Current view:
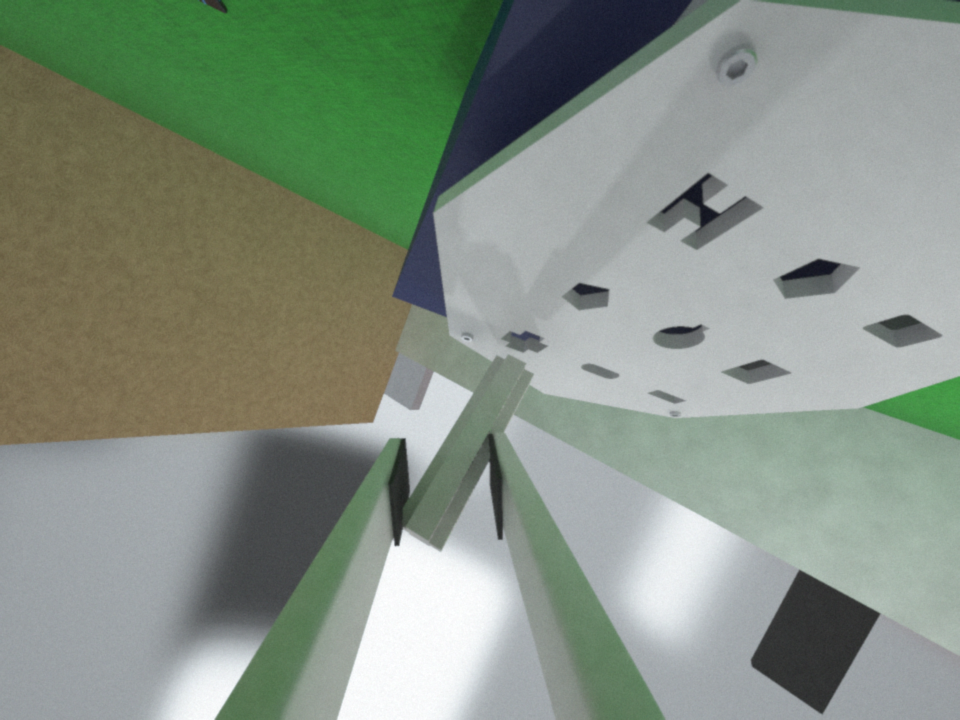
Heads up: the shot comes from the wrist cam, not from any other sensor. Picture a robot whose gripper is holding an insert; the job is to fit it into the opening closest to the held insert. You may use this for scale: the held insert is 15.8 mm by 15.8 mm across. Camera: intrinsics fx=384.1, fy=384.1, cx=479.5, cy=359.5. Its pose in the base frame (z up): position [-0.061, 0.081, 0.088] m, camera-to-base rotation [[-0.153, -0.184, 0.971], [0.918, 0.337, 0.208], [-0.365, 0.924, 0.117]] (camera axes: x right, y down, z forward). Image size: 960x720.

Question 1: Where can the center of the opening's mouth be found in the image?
(524, 342)

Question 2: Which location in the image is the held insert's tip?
(513, 369)

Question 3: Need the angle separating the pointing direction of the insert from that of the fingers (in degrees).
50 deg

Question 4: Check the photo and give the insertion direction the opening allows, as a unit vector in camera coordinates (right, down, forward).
[0.19, -0.90, 0.40]

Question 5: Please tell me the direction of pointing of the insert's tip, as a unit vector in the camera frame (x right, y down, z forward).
[0.47, -0.73, 0.50]

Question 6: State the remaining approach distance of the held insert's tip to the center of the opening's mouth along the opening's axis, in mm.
9 mm

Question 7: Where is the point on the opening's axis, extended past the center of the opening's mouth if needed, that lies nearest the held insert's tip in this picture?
(520, 364)

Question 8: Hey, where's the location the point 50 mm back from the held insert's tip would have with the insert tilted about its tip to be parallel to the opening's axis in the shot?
(490, 505)

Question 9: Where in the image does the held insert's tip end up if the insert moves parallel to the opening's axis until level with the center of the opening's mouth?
(517, 348)

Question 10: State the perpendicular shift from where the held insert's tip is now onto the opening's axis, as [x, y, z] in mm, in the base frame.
[-5.4, 0.1, -3.3]

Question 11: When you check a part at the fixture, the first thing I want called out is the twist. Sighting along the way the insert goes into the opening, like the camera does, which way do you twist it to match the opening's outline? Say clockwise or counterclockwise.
clockwise

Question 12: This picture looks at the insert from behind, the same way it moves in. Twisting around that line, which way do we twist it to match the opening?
Clockwise.

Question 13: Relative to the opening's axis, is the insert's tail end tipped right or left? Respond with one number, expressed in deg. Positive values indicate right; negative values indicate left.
-17

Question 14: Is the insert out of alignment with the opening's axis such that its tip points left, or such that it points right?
right

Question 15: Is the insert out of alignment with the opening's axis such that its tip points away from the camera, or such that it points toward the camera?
away

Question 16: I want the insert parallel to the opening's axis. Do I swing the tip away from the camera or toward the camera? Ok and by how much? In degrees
toward, 10 deg

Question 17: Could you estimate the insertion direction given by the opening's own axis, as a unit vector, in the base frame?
[0.53, -0.04, -0.85]

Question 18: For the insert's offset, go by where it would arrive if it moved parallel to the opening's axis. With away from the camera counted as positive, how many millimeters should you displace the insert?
-6 mm

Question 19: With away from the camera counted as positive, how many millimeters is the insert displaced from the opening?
6 mm
